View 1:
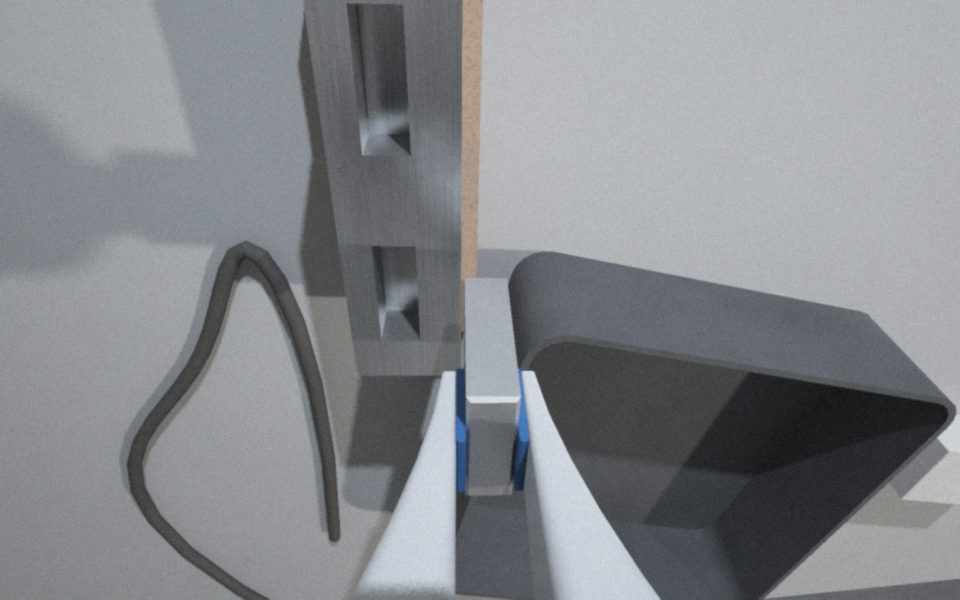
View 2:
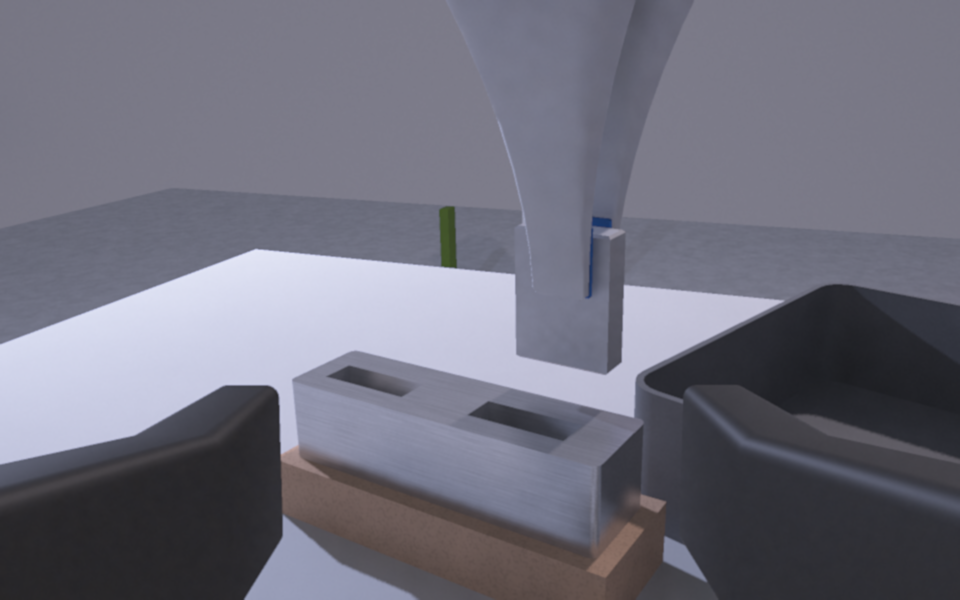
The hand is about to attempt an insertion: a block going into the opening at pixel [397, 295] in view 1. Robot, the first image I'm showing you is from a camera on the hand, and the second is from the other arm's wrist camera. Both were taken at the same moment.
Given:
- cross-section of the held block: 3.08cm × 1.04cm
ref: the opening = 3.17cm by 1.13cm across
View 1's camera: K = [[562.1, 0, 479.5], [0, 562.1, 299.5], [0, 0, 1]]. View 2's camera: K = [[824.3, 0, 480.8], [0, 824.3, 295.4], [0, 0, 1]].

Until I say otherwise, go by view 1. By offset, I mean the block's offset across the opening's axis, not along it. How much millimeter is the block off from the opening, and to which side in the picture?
24 mm to the right
